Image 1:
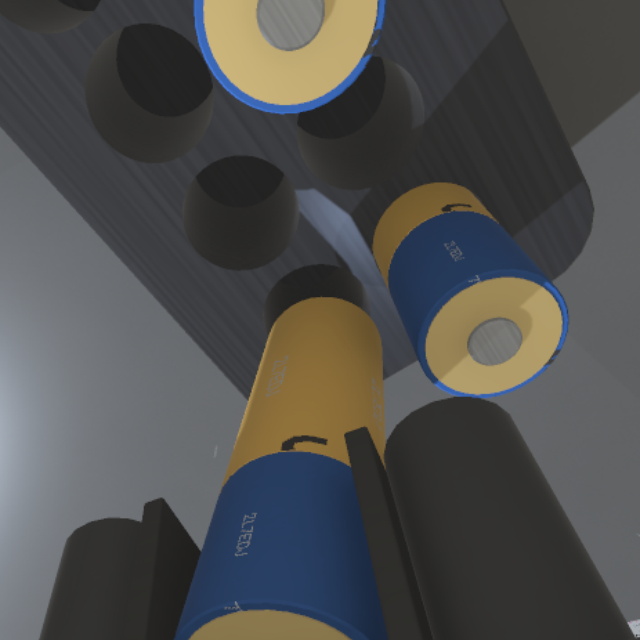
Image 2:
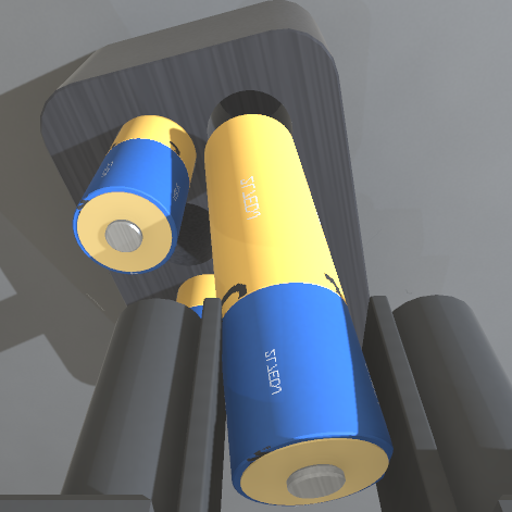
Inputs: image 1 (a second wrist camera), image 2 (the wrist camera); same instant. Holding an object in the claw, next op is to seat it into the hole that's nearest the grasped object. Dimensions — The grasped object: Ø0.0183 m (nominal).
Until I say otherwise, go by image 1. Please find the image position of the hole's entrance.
[316, 314]

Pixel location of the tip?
[323, 349]

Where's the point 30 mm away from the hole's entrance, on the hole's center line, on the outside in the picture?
[337, 413]

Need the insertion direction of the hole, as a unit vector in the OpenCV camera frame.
[0.02, -0.58, 0.81]

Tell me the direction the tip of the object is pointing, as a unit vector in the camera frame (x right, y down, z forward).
[0.19, -0.50, 0.85]

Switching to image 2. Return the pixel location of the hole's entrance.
[249, 133]

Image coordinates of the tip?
[249, 154]

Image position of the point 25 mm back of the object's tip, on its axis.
[266, 236]

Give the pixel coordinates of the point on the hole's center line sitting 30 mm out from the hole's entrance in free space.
[248, 199]

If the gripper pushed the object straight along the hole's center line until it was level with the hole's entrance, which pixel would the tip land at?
[250, 132]

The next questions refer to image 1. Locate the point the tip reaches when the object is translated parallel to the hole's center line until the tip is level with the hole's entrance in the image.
[316, 315]

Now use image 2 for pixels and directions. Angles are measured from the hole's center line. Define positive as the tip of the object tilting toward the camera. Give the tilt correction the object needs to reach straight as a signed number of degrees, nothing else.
-8

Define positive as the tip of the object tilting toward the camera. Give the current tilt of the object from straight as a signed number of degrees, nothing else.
8

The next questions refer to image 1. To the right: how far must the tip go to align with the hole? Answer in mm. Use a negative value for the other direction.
0

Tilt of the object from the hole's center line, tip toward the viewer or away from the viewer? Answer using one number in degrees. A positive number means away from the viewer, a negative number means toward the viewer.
7

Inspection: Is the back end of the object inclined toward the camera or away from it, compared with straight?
The back end is inclined 7° toward the camera.

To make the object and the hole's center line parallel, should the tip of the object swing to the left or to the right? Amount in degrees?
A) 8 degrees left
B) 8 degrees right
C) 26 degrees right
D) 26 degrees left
A
